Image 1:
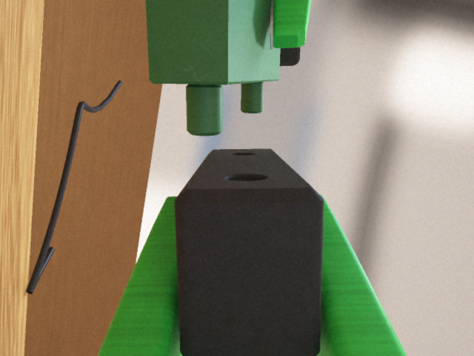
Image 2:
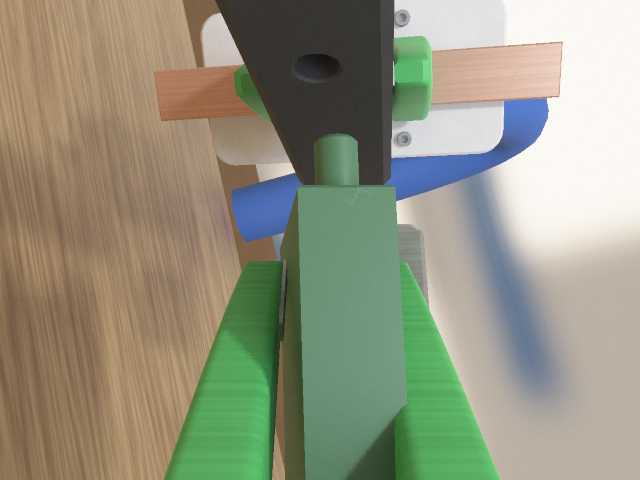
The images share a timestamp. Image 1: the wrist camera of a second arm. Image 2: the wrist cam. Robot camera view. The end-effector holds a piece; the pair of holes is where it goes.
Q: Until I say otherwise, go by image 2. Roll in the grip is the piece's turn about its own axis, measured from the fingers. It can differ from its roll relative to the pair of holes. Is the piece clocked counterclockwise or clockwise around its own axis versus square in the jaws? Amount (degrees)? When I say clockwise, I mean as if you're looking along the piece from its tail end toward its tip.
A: clockwise, 6 degrees

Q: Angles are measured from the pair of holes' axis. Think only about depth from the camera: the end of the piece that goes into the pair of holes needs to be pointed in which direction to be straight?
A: Away from the camera

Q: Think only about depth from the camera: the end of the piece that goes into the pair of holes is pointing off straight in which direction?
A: Toward the camera

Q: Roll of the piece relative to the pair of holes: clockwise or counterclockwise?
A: clockwise

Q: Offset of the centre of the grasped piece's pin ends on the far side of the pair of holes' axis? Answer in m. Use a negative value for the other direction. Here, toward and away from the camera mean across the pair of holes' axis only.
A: -0.0004

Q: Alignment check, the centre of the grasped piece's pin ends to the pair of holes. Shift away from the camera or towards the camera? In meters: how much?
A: away, 0.0004 m

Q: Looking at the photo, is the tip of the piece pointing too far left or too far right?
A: It's pointing too far left.

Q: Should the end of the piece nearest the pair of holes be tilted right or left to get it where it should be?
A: right
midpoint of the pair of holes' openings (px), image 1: (244, 162)
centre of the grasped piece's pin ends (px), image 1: (233, 120)
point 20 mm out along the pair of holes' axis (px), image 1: (243, 74)
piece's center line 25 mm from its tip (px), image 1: (234, 3)
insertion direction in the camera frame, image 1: [0.01, 0.99, 0.16]
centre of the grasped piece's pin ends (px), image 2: (319, 178)
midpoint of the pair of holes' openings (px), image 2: (331, 131)
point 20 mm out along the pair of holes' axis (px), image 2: (331, 232)
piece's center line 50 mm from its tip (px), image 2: (328, 460)
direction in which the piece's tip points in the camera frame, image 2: [-0.03, -0.99, 0.14]
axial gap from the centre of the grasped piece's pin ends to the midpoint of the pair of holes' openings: 0.0097 m
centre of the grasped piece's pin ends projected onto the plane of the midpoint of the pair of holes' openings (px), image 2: (319, 130)
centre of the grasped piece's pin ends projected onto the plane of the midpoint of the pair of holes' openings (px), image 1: (234, 162)

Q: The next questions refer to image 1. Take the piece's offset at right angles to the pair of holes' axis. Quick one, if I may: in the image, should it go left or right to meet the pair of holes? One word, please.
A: right

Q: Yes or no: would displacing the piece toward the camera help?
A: Yes

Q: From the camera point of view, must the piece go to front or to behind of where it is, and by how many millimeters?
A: To front, 0.6 mm
